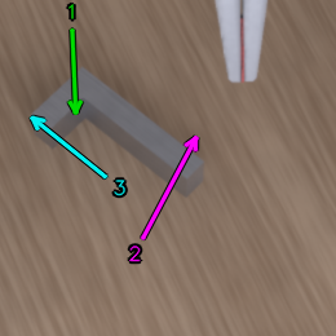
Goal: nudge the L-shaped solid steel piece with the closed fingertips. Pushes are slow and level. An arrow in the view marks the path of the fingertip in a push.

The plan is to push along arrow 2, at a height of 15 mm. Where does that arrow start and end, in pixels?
From (143, 237) to (195, 138)

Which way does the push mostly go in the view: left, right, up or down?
up

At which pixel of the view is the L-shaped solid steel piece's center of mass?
(116, 128)

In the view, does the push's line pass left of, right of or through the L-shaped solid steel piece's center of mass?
Right of it

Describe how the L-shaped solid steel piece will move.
It slides, and turns counterclockwise by about 35° (seen from above).
